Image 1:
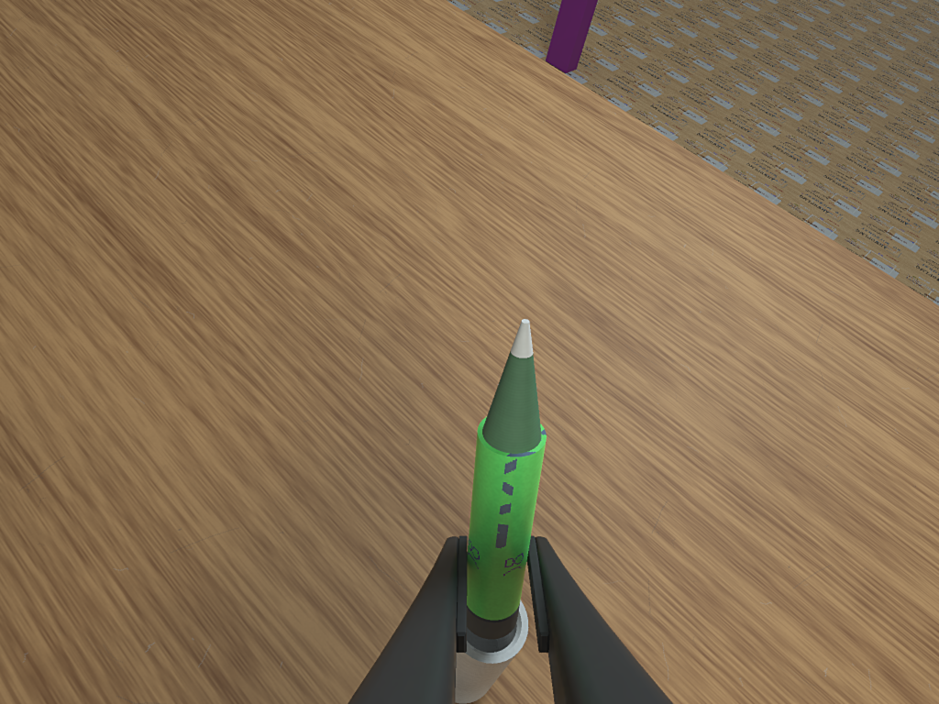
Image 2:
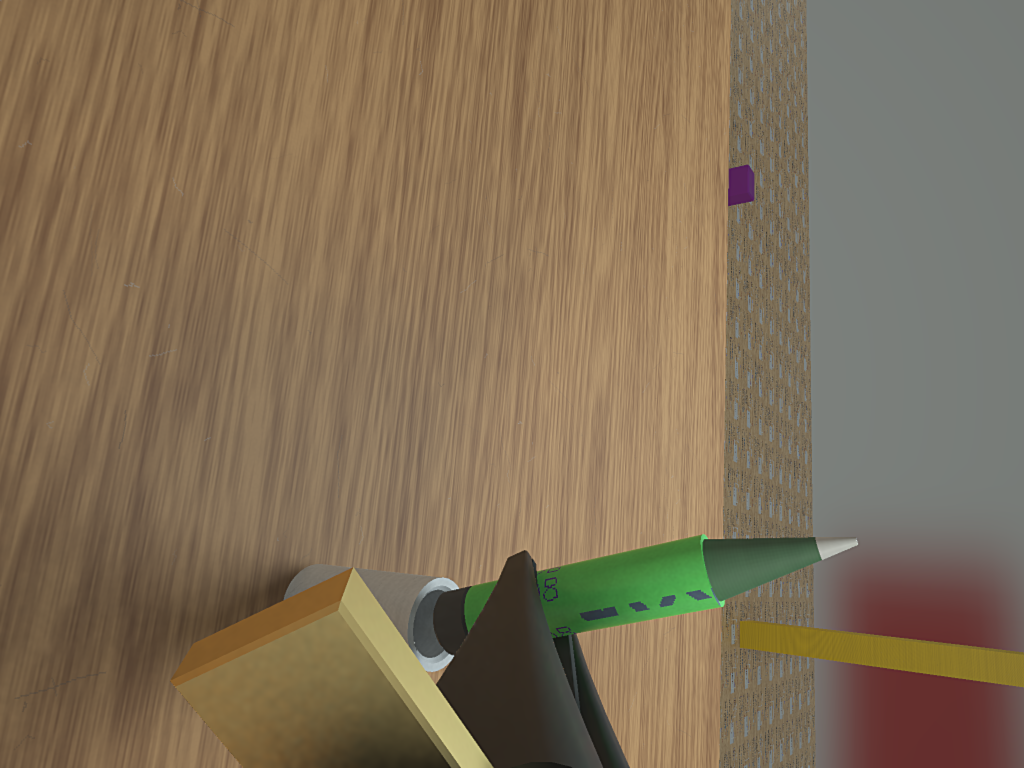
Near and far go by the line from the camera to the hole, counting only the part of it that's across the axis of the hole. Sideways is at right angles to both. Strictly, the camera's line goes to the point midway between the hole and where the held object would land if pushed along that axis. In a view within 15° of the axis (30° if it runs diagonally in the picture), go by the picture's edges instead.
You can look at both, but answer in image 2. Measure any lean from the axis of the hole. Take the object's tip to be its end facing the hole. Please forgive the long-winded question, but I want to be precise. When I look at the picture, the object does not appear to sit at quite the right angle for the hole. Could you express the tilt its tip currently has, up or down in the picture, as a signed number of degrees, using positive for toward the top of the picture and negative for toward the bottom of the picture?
-16°
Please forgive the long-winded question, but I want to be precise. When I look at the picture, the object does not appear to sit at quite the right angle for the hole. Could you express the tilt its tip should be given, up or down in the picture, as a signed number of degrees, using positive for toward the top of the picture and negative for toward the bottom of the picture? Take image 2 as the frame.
+16°
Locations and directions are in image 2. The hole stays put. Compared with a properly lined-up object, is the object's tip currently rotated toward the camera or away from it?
The tip is rotated 5° toward the camera.
